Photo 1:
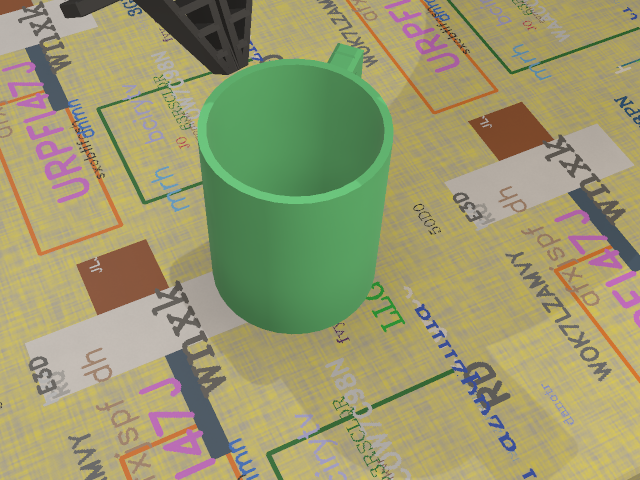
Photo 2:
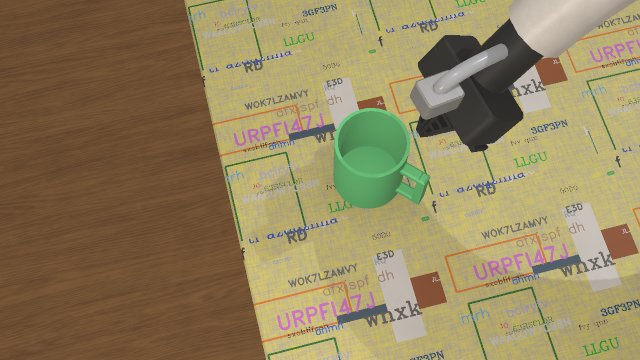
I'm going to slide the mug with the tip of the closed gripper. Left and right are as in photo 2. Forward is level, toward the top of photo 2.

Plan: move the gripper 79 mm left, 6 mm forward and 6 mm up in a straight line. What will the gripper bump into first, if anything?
The mug
